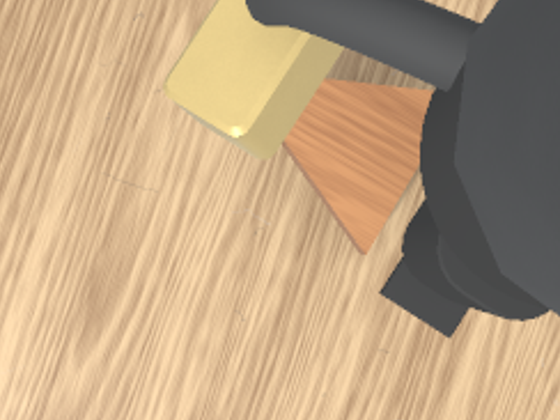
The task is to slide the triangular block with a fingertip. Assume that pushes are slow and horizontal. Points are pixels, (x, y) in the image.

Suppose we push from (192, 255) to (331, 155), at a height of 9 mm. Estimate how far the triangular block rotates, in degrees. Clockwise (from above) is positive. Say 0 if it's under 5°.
0
